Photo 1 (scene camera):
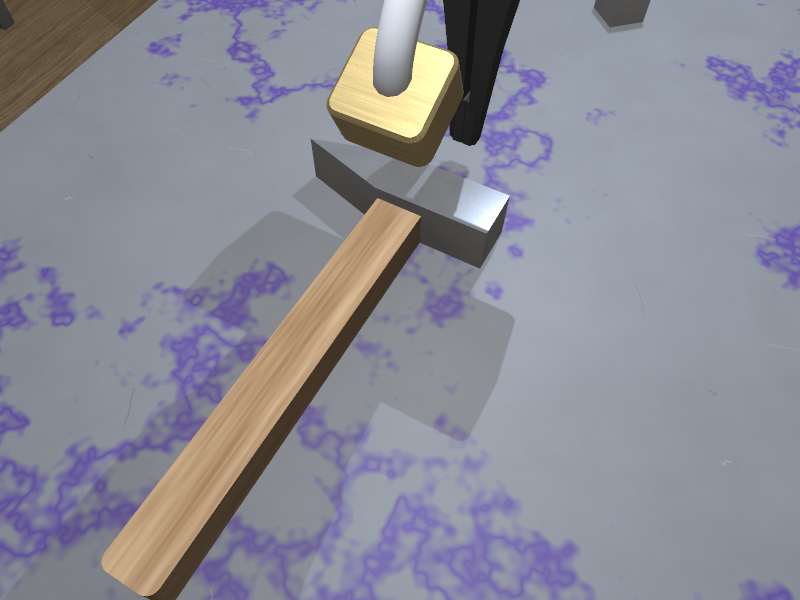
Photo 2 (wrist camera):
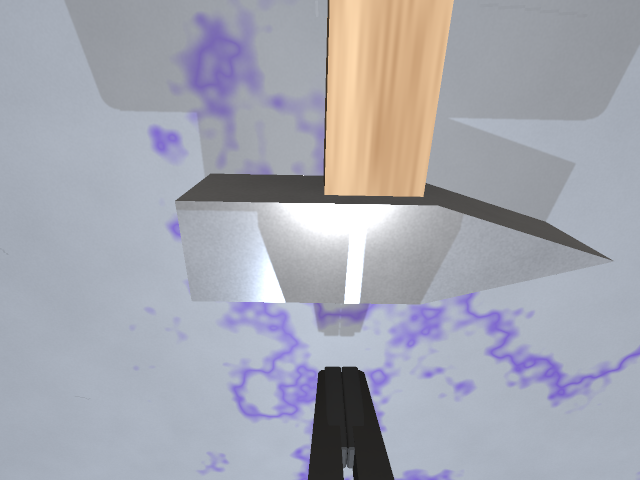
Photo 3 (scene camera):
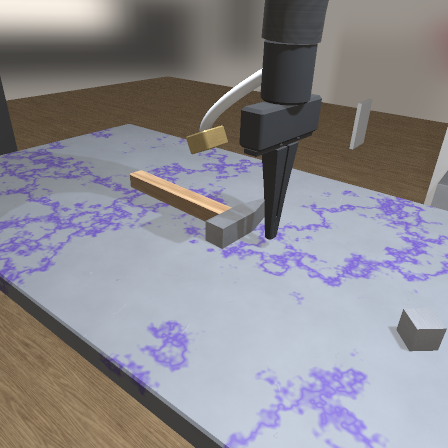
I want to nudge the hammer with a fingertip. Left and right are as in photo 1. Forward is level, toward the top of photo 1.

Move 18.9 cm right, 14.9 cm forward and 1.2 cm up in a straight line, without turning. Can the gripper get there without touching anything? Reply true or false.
true
